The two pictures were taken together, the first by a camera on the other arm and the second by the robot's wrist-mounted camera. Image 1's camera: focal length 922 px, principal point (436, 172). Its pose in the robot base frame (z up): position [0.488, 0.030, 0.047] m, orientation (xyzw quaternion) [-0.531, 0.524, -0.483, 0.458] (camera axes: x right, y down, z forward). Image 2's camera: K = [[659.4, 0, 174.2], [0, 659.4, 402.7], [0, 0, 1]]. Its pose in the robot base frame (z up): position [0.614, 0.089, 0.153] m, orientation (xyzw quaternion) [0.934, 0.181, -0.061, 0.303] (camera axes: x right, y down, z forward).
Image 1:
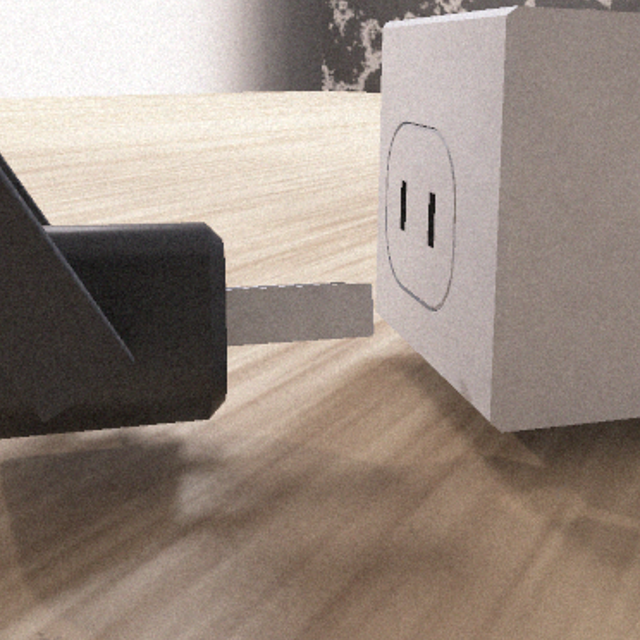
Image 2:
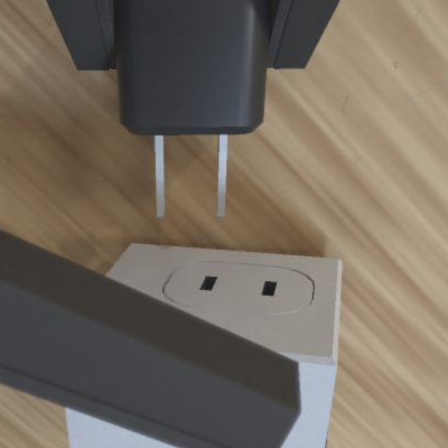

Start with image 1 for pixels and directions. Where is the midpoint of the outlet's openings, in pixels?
(416, 212)

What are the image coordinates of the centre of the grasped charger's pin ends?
(359, 307)

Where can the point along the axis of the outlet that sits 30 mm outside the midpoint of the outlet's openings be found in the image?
(197, 217)

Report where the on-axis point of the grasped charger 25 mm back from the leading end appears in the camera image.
(150, 319)

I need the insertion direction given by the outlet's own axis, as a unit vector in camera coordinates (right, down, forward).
[0.94, -0.01, 0.33]

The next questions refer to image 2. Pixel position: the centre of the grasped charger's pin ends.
(190, 213)

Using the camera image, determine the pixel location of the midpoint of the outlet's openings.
(238, 285)

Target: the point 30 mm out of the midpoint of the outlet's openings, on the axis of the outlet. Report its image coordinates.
(246, 133)

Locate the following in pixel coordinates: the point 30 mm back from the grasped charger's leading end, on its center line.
(191, 55)

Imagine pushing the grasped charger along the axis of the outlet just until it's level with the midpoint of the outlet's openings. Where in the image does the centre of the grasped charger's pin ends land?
(190, 263)

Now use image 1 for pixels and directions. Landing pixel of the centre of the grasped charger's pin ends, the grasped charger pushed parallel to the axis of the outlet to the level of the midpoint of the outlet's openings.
(444, 302)

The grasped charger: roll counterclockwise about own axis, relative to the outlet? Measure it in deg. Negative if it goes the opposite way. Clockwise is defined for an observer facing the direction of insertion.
13

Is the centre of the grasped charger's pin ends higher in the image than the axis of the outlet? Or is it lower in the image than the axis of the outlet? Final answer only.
Lower

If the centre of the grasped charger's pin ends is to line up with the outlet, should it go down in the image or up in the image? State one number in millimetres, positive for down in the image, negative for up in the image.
-12.2

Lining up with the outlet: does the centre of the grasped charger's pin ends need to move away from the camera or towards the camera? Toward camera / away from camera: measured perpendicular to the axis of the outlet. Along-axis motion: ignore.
Away

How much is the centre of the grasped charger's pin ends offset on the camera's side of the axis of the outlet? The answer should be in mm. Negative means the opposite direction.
10.0

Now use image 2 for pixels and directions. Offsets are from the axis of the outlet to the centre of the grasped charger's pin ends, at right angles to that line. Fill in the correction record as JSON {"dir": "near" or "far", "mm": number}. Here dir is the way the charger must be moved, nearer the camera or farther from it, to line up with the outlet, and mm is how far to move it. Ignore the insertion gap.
{"dir": "near", "mm": 11.7}

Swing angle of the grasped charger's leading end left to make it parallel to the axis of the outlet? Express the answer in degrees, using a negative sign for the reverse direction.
0
